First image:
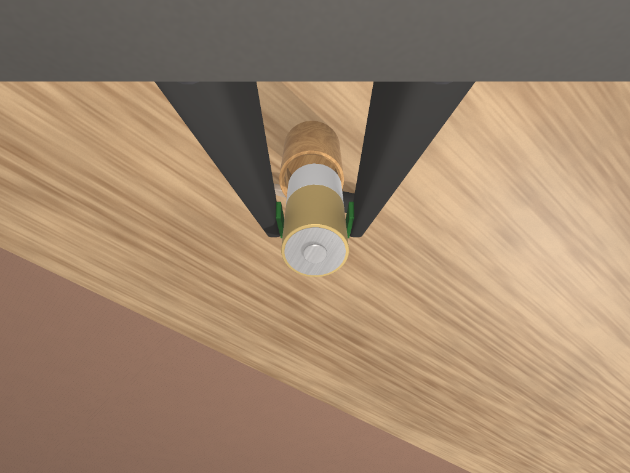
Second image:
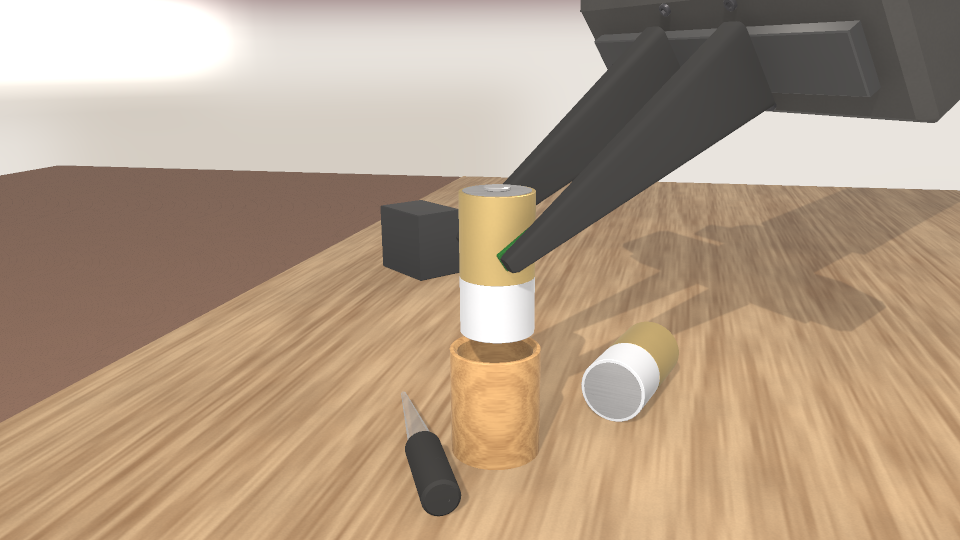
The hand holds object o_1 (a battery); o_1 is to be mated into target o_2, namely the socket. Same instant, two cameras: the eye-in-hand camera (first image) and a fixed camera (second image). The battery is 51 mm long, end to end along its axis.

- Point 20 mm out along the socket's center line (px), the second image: [494, 293]
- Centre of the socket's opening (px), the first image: [311, 181]
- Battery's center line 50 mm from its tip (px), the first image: [315, 252]
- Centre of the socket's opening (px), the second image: [495, 346]
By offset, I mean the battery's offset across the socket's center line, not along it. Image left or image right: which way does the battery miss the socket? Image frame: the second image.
Image right
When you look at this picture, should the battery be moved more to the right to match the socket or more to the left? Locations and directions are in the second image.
left
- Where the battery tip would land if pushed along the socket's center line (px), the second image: [497, 348]
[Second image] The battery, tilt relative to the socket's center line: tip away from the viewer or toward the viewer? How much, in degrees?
0 deg
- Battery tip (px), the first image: [314, 187]
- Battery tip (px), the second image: [497, 330]
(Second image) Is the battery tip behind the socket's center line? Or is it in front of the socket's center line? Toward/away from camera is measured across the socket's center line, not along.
In front
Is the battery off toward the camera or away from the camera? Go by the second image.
toward the camera
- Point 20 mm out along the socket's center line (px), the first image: [311, 202]
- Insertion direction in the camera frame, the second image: [0.01, 0.96, 0.27]
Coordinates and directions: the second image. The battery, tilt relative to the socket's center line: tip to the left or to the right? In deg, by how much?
0 deg
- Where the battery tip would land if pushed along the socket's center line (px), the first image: [314, 181]
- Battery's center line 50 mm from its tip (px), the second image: [497, 189]
